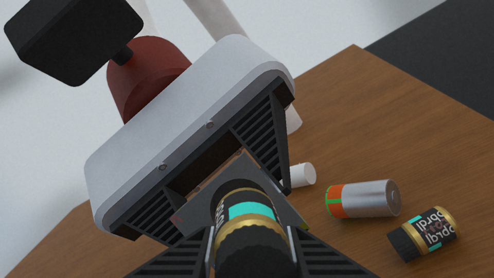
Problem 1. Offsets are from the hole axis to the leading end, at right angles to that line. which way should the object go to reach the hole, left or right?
left
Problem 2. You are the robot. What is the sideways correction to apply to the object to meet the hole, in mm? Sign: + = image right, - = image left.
-2.3 mm
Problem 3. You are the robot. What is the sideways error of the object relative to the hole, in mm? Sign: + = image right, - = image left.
+2.3 mm
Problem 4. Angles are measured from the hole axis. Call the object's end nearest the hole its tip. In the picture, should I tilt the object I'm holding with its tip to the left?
No
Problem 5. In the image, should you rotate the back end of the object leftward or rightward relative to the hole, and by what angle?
Leftward, 5°
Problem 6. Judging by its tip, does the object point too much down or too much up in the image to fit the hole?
up
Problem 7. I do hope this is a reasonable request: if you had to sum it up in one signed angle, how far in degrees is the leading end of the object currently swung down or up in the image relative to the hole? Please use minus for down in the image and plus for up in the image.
+11°
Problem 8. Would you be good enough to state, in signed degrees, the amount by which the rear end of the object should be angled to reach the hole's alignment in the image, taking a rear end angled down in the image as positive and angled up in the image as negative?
-11°
